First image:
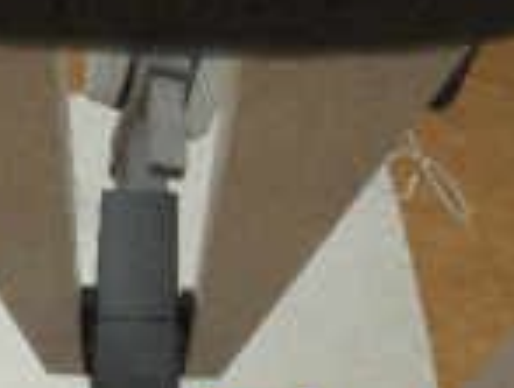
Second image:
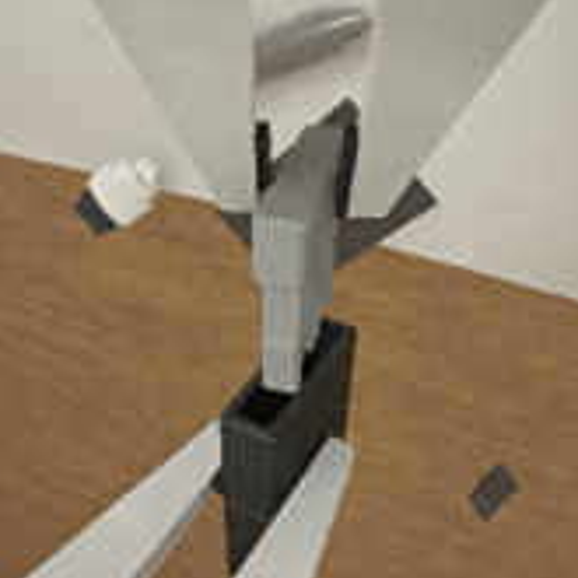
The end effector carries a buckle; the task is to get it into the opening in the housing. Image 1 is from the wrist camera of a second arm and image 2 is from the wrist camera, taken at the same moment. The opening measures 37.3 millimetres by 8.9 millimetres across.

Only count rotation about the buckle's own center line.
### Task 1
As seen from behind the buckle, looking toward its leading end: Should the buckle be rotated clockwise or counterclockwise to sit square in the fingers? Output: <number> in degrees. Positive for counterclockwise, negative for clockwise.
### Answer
12.9

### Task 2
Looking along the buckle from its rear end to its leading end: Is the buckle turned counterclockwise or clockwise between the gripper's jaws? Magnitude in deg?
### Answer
Clockwise, 12.9°

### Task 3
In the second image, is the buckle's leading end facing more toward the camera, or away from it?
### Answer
Away

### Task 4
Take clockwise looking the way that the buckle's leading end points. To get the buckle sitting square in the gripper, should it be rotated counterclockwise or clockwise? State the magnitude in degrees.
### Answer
Counterclockwise, 12.9°

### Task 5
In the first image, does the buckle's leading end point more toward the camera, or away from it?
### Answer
Toward
